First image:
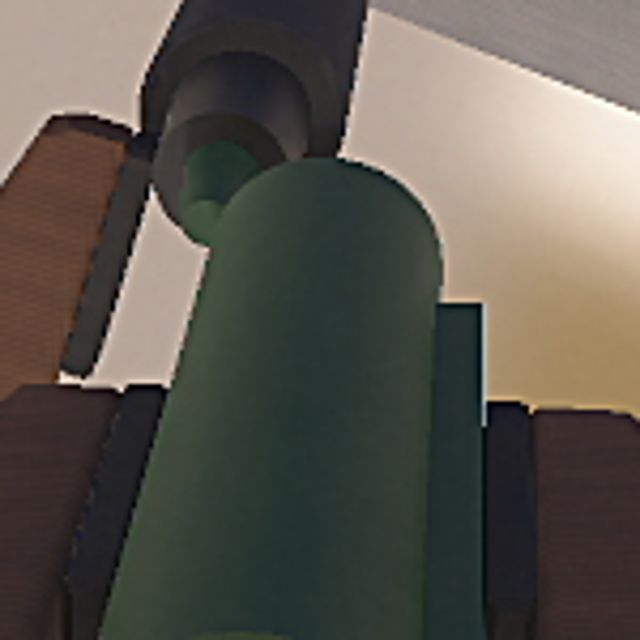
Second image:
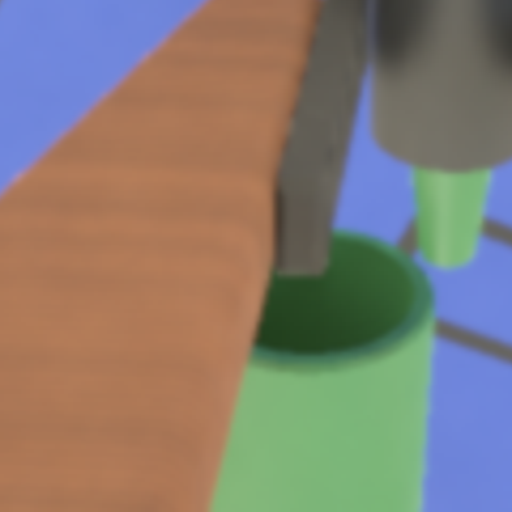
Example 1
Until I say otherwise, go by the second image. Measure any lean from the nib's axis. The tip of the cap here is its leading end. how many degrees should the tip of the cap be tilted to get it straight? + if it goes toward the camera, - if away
+3°
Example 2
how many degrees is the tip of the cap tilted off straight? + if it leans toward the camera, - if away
-3°
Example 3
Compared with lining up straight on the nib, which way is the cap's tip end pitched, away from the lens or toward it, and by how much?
Away from the lens, 3°
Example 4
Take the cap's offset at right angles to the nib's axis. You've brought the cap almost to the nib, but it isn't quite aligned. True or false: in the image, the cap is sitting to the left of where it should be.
True
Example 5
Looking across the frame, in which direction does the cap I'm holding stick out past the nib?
To the left.
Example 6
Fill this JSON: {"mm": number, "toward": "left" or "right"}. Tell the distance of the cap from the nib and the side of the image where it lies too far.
{"mm": 7, "toward": "left"}
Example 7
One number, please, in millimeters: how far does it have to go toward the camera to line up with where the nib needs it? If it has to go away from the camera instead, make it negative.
+2 mm
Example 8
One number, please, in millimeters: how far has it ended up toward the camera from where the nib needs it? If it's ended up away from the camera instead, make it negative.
-2 mm
